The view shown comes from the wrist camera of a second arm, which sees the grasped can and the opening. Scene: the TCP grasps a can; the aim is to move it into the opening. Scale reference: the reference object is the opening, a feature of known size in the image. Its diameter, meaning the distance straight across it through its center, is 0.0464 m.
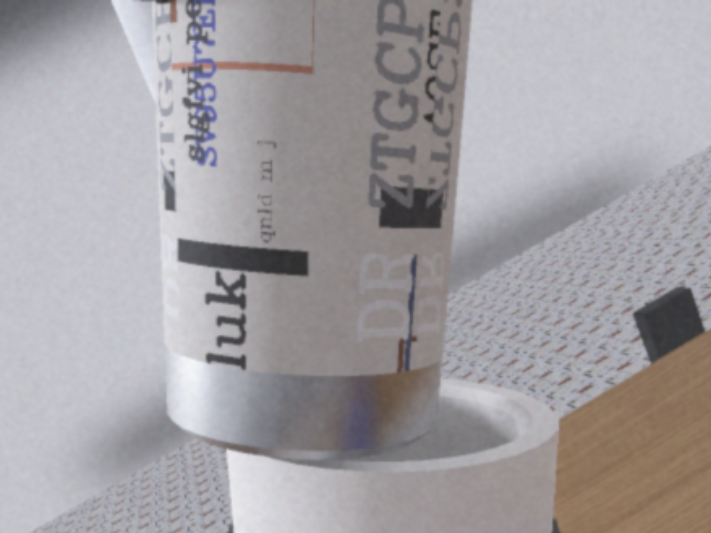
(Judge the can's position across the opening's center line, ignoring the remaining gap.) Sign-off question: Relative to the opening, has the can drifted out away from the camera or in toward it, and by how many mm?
In toward the camera, 7.4 mm
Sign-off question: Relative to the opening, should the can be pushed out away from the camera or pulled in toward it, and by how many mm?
Out away from the camera, 7.4 mm
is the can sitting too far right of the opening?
no
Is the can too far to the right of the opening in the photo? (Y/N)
N
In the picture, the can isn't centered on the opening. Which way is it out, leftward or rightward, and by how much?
Leftward, 15.3 mm
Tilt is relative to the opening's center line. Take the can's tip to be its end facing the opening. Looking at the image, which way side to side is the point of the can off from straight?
Left
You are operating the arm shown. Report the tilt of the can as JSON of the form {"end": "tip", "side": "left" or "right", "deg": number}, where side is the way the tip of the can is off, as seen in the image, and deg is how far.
{"end": "tip", "side": "left", "deg": 4}
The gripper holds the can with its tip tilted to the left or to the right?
The tip is tilted to the left.
